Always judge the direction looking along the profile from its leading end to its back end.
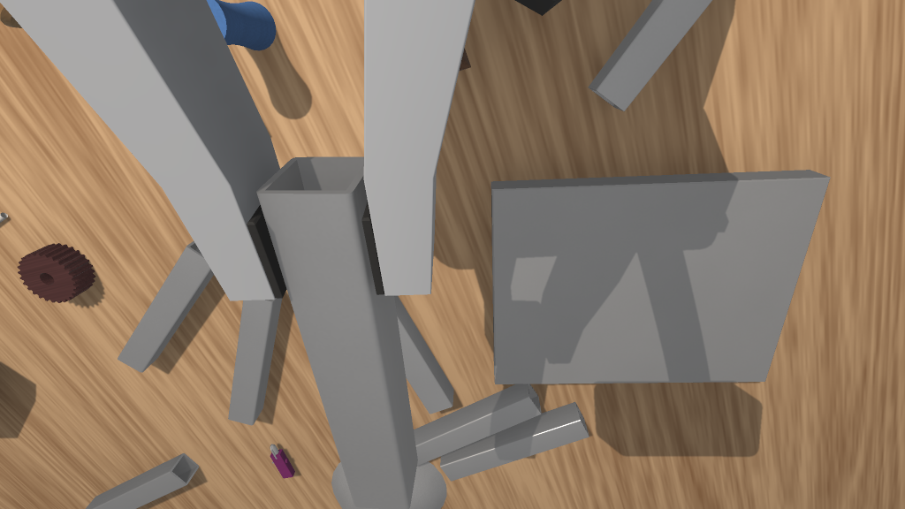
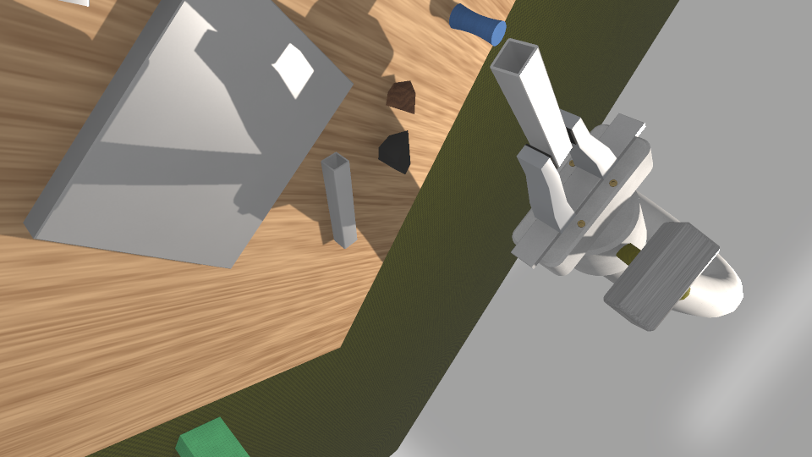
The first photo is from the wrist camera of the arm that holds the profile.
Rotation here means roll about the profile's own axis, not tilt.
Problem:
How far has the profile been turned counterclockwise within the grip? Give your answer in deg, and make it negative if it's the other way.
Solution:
5

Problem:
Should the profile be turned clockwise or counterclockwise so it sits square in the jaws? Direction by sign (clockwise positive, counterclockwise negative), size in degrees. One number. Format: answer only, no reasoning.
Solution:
5

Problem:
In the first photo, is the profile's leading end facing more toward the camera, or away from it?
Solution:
Away
